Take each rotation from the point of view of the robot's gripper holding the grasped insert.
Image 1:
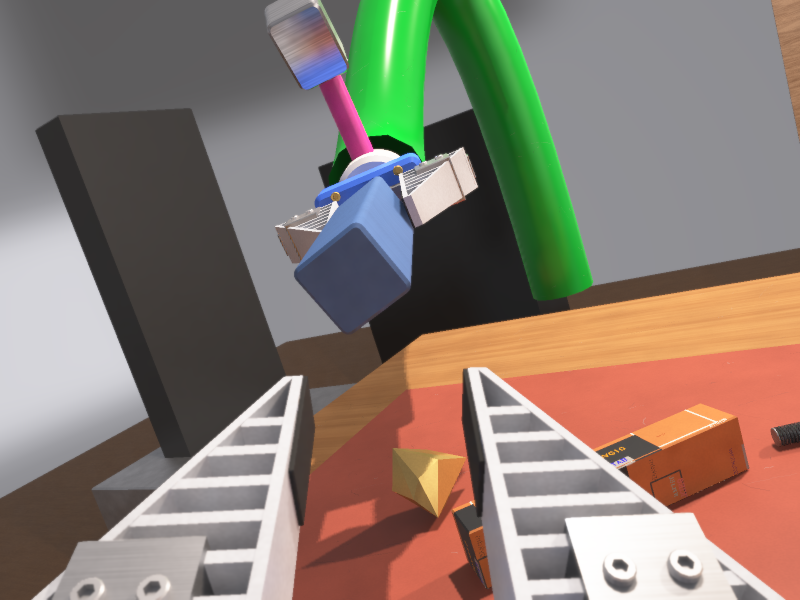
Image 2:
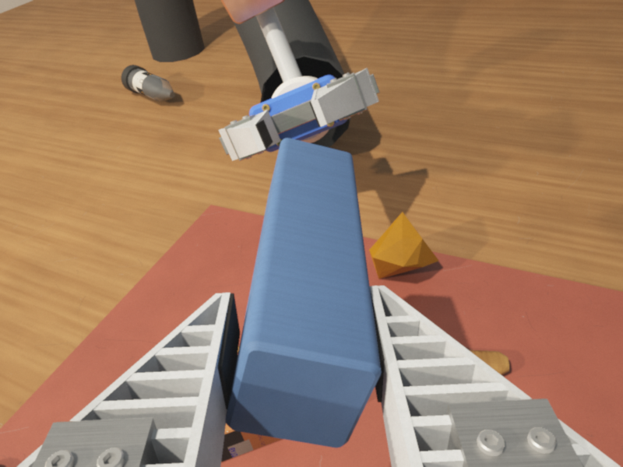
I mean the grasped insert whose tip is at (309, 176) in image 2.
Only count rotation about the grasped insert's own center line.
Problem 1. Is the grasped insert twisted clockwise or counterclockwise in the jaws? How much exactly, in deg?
16 degrees clockwise
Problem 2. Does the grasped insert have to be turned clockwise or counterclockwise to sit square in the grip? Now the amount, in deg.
16 degrees counterclockwise
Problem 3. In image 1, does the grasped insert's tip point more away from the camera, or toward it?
toward
